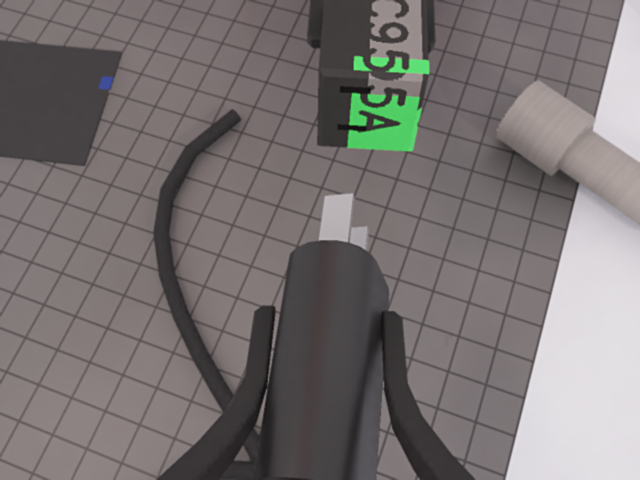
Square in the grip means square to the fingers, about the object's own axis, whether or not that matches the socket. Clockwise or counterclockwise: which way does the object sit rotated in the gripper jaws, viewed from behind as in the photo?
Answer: Counterclockwise
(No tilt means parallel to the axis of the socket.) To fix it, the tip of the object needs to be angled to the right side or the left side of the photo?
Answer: It needs to be angled to the left side.
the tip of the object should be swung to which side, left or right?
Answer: left
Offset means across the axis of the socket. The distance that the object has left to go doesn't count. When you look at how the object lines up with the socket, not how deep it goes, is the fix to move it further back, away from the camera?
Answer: No
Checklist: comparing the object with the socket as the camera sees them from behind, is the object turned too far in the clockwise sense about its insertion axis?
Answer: No
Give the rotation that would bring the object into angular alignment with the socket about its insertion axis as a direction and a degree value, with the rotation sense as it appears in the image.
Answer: clockwise 18 deg
